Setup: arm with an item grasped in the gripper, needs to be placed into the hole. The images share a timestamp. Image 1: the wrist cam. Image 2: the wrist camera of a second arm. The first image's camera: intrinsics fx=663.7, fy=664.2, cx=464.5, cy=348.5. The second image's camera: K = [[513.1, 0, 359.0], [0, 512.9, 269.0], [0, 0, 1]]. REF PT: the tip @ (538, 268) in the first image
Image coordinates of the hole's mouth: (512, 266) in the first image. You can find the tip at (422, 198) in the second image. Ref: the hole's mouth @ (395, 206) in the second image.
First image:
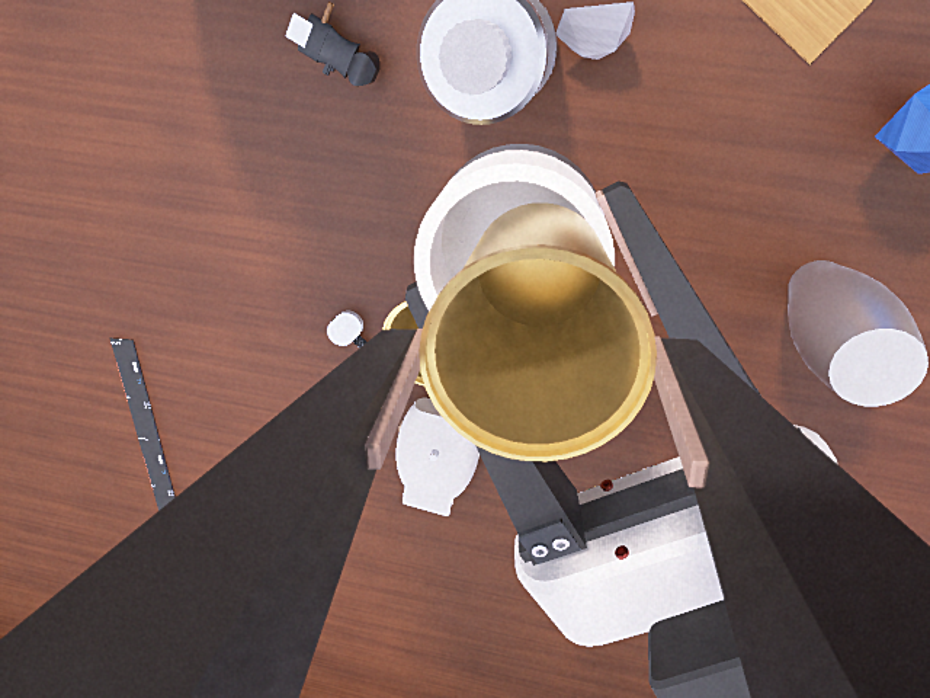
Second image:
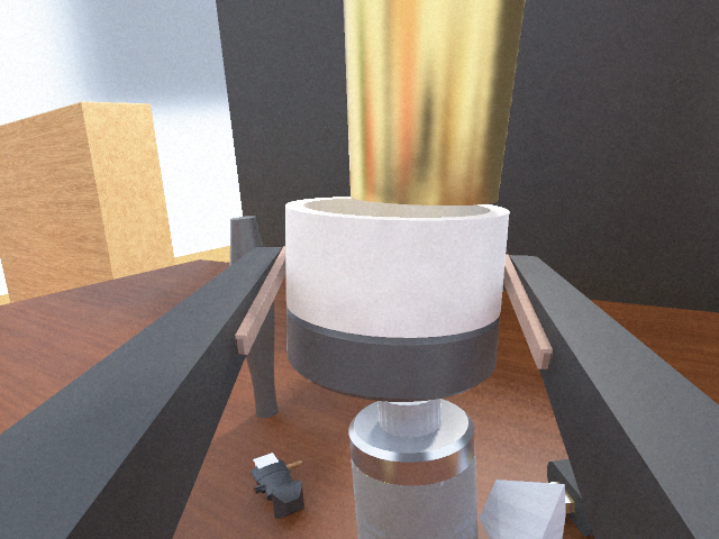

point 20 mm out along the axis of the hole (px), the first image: (508, 292)
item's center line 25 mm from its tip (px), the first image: (537, 302)
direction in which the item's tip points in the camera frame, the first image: [0.11, -0.41, 0.90]
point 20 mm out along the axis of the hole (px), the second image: (398, 116)
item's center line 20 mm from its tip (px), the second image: (427, 105)
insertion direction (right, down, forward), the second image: [-0.02, 0.97, 0.22]
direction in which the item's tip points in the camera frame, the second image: [-0.02, 0.97, 0.22]
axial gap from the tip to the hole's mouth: 2 mm
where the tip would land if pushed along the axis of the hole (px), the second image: (422, 208)
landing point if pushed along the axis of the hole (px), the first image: (538, 265)
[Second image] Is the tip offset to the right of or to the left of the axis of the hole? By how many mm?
right, 6 mm
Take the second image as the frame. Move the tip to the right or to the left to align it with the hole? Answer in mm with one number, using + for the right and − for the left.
-6
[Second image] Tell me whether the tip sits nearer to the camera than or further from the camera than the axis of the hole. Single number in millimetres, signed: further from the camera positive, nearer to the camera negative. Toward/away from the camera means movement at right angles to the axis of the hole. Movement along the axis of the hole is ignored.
-3
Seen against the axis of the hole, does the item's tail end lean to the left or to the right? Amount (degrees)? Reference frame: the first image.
0°
